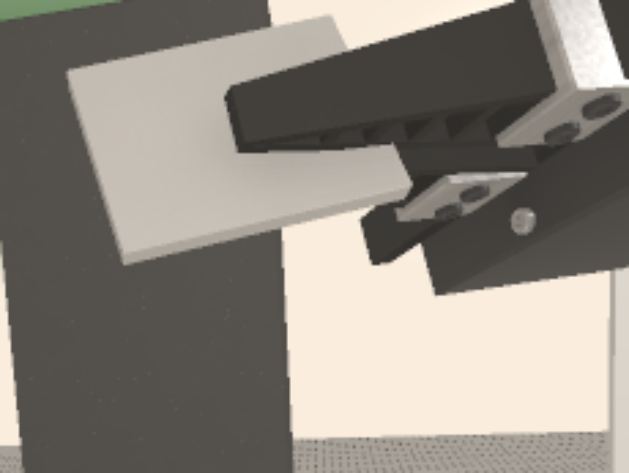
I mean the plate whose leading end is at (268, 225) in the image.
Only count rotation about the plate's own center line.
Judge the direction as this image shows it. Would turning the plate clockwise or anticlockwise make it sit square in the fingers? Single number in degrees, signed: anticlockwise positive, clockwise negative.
-10

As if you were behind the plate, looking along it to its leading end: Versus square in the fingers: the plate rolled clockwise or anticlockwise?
Clockwise
